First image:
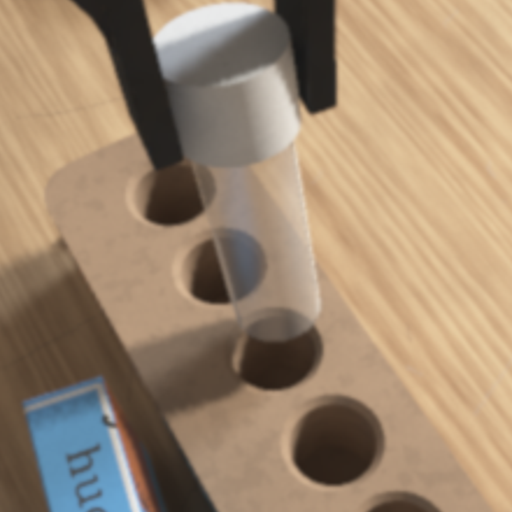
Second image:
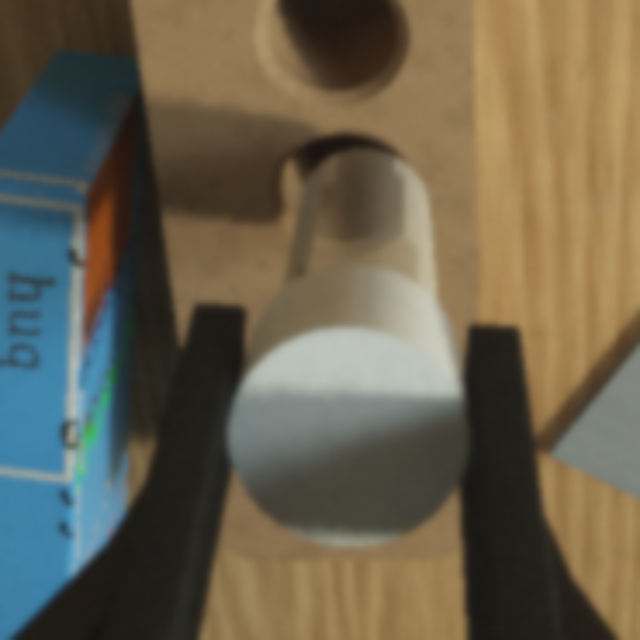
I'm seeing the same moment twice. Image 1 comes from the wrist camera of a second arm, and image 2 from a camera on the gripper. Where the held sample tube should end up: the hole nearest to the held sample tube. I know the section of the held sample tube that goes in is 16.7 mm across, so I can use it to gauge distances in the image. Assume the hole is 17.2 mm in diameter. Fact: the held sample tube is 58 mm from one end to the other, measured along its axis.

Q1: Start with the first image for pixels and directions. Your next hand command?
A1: Swing the held sample tube's rear end 3° to the right and 11° toward the viewer, pivoting on its tip. Shift the held sample tube 2.1 mm to the left and 3.8 mm toward the viewer. Then slide it straight in.
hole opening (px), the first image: [273, 350]
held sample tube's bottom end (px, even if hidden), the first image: [278, 311]
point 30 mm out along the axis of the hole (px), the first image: [260, 269]
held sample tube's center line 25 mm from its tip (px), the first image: [257, 217]
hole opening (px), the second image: [342, 194]
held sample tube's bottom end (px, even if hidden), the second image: [364, 208]
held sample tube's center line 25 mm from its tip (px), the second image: [359, 283]
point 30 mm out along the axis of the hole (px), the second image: [328, 324]
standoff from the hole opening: 8.6 mm
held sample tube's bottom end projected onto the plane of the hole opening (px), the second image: [366, 175]
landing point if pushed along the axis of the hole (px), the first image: [281, 332]
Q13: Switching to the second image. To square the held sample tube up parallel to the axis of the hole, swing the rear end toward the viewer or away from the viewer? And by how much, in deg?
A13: away, 11°
